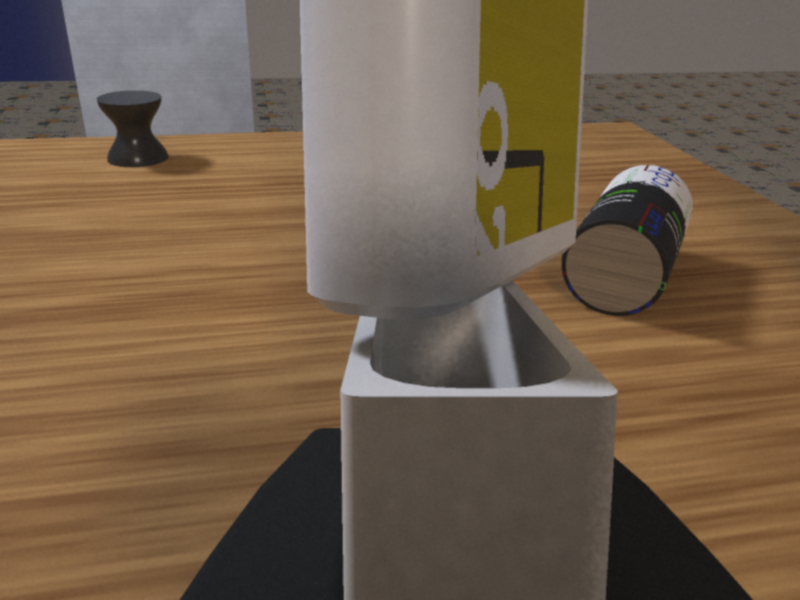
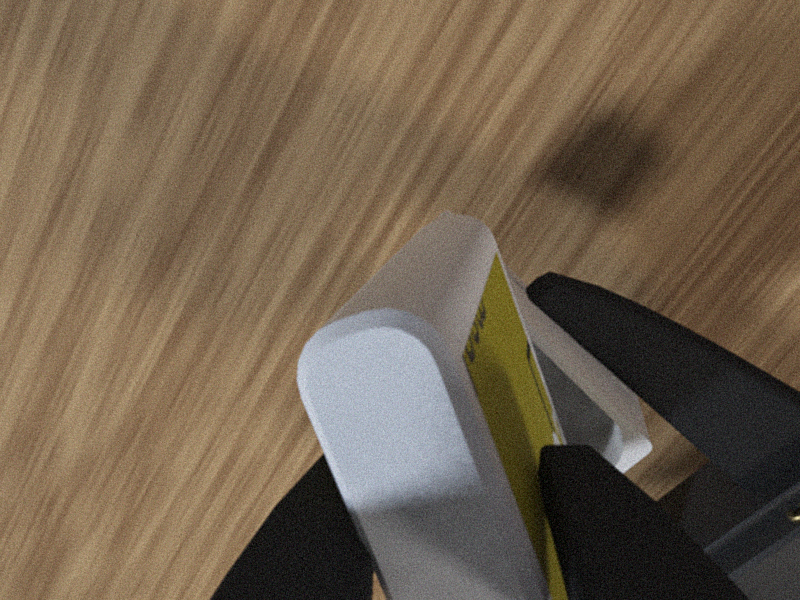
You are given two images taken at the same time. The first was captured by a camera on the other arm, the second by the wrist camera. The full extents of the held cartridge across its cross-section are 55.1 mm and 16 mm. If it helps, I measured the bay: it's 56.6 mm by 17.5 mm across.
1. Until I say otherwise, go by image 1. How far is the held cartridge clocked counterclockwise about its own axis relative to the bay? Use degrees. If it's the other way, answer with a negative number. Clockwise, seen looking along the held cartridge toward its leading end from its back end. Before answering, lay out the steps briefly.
Across its leading end, its midline runs from (419, 267) to (520, 275)
Matched to the bay, that would run from (414, 271) to (522, 271)
So it's rolled about 26° clockwise
=> -26

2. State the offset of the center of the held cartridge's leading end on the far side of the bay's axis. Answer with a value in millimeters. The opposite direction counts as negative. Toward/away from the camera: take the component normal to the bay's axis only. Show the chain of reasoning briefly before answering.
Image 1: leading end at (468, 271), bay at (452, 313)
Image 2: leading end at (491, 357), bay at (501, 372)
Let g be the gap along the axis, d the offset away from image 1's camera, and s the offset to the right in image 1
s ≈ 1.8 mm
In image 1 it looks 5.1 mm out along the axis: 0.98 g + 0.21 d = 5.1
In image 2 it looks -2.4 mm across the axis (right is positive): -0.78 d + 0.62 s = -2.4
Solving: g = 4.2 mm, d = 4.5 mm
=> 4.5

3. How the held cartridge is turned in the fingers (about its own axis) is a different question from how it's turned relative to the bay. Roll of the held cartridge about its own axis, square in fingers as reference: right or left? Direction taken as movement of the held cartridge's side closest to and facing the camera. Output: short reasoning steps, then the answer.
Across its leading end, its midline runs from (419, 267) to (520, 275)
Square in the fingers, that would run from (429, 265) to (511, 278)
So it's rolled about 20° right
=> Right

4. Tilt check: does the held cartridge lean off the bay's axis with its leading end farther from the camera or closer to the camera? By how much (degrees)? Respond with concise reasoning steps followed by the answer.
If it were straight, the held cartridge would be seen about 82° from end-on
It's seen about 80° from end-on
Its back end leans 82 - 80 = 2° closer to the camera, so its leading end points farther from the camera
=> 2 degrees farther

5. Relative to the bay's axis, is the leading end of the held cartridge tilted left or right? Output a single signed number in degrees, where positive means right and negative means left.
0

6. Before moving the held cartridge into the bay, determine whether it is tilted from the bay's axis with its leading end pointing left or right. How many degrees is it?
0 degrees
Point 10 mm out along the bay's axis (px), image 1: (453, 227)
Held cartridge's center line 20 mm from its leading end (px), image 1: (471, 101)
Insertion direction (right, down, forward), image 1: [0.00, 0.98, 0.19]
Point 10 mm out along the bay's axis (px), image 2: (497, 391)
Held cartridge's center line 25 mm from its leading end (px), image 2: (480, 410)
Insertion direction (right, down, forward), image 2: [0.21, -0.24, 0.95]
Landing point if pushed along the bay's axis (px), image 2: (493, 349)
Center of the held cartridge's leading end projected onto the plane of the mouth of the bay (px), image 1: (467, 306)
